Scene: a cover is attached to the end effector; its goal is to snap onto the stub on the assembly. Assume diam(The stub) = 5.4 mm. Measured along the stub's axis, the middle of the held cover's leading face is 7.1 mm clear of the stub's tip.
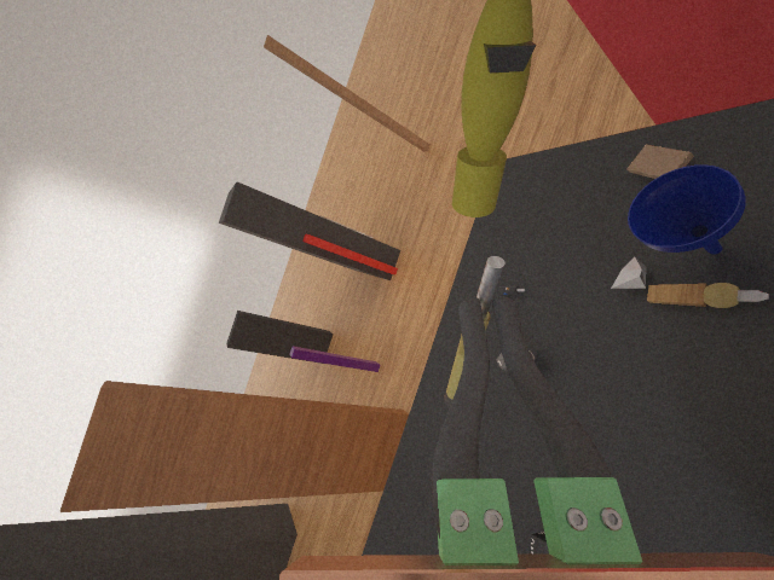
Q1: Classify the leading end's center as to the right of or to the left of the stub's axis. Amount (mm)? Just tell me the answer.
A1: left, 11.2 mm

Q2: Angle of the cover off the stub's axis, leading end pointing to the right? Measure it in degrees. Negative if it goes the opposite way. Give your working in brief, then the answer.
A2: Leading end at (473, 205)
30 mm back along its center line: (490, 107)
If it were straight, that would be at (492, 109)
The difference has a component of 3.5 px to the left
At about 3.88 px/mm, that's 3.5 / 3.88 = 0.9 mm
Its rear end leans asin(0.9 / 30) = 2° that way, so its leading end points to the right
Answer: 2

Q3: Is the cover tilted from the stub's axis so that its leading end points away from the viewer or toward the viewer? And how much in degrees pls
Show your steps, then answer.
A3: Leading end at (473, 205)
30 mm back along its center line: (490, 107)
If it were straight, that would be at (492, 109)
The difference has a component of 2.0 px away from the viewer
At about 1.61 px/mm, that's 2.0 / 1.61 = 1.2 mm
Its rear end leans asin(1.2 / 30) = 2° that way, so its leading end points toward the viewer
Answer: toward, 2°

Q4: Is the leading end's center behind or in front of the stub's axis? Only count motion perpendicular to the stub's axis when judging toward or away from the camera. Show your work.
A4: Leading end at (473, 205), stub at (495, 262)
Gap along the axis ≈ 7.1 mm
Pushed straight on, it lands at (469, 222)
Its miss has a component of 33.6 px away from the viewer
Scale that way ≈ 2.0 px/mm
Offset = 33.6 / 2.0 = 16.8 mm
Answer: behind

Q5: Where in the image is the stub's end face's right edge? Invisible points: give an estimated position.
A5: (504, 264)

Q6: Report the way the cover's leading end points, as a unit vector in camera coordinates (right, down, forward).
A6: [0.05, 0.67, 0.74]

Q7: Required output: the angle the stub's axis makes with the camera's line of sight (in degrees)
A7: 47°
